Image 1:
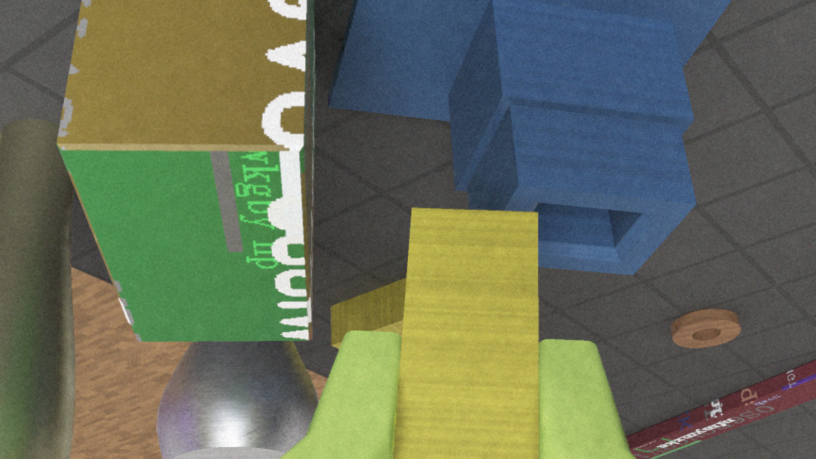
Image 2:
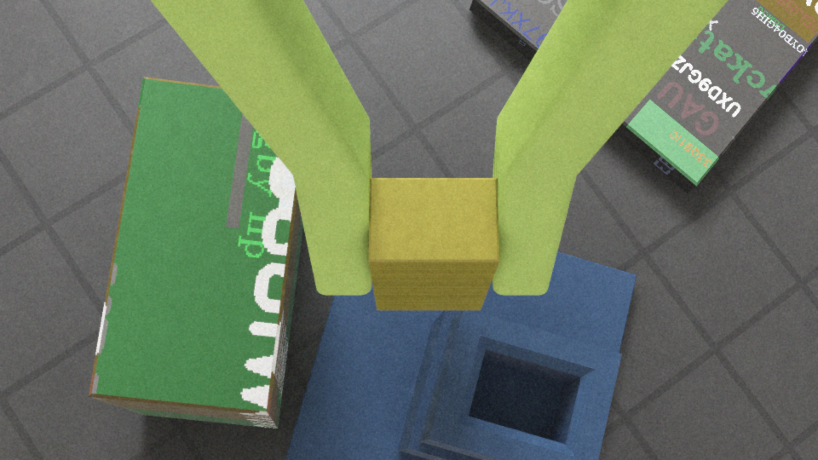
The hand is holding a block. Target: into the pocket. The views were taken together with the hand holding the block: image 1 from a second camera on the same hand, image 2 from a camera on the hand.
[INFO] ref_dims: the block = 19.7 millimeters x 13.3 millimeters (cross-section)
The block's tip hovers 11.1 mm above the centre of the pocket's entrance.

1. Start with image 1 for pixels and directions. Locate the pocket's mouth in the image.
(580, 233)
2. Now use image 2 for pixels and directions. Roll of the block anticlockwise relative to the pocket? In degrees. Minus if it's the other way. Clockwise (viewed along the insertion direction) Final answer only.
15
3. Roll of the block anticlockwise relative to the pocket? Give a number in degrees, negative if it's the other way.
15
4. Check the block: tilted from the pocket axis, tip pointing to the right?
yes
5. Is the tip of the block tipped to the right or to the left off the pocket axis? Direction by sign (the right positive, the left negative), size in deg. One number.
6
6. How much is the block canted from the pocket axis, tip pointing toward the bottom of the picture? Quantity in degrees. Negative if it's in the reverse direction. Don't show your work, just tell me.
1
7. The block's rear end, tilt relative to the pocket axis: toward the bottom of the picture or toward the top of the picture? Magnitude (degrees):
1° up
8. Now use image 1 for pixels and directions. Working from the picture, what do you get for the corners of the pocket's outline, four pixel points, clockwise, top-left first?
(541, 209), (646, 219), (615, 256), (516, 247)
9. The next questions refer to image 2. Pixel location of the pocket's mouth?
(527, 395)
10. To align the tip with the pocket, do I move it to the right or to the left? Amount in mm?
21.1 mm right
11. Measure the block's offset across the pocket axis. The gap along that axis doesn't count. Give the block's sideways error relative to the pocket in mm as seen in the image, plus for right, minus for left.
-21.1 mm
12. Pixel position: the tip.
(428, 276)
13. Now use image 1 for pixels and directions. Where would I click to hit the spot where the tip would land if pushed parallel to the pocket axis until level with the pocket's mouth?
(469, 174)
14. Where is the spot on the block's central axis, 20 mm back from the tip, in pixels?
(469, 342)
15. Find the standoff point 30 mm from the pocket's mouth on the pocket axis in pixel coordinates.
(602, 385)
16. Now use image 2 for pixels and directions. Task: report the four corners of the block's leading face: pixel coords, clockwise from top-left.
(377, 242), (479, 242), (480, 310), (376, 310)
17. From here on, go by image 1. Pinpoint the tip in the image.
(473, 230)
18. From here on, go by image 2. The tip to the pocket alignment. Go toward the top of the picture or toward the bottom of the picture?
down
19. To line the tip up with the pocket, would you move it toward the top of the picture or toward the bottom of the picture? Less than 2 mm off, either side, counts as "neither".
down
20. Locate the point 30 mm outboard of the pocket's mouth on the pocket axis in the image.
(565, 383)
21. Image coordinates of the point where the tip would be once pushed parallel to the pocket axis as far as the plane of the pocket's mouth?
(422, 286)
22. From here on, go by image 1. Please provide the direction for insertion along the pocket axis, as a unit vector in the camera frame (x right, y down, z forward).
[-0.04, -0.86, 0.51]
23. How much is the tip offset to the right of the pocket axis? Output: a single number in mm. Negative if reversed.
-18.2
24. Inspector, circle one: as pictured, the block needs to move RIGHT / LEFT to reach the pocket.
Right
